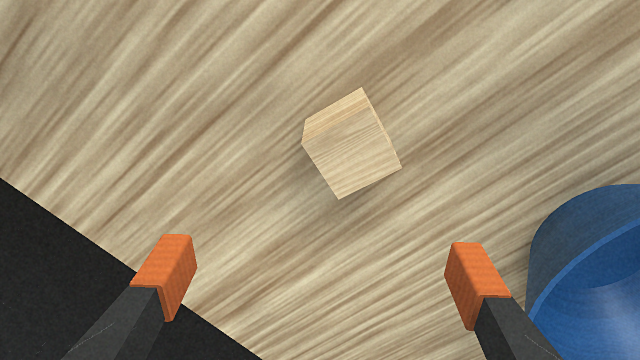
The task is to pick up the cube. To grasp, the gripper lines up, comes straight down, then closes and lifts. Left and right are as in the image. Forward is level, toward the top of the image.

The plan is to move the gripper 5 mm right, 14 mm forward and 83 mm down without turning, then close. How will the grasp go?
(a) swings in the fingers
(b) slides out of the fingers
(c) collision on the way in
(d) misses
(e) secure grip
e

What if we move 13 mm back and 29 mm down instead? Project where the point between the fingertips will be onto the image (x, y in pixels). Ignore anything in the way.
(321, 234)

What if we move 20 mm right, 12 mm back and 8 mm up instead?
(383, 301)
